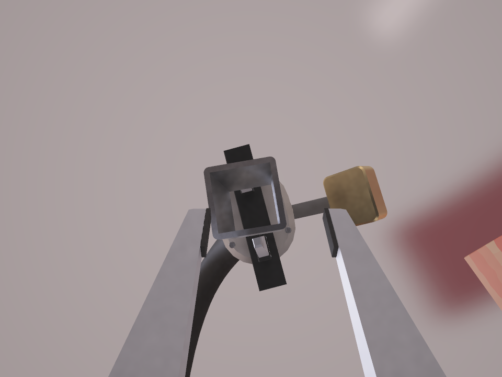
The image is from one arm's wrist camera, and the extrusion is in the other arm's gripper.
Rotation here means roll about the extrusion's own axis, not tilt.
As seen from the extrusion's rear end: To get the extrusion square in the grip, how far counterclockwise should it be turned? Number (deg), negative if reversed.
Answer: -6
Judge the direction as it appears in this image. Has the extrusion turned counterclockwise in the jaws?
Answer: No
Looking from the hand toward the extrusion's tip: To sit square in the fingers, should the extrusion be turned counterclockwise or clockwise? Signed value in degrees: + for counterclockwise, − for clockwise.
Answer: -6
